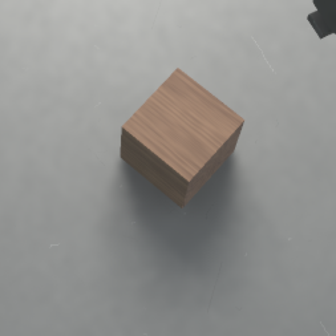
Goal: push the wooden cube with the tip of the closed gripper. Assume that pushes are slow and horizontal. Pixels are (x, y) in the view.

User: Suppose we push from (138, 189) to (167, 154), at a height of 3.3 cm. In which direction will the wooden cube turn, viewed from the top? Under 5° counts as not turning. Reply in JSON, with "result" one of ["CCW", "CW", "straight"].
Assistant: {"result": "straight"}

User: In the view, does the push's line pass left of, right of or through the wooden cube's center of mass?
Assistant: Through it

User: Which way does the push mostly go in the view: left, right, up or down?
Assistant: up
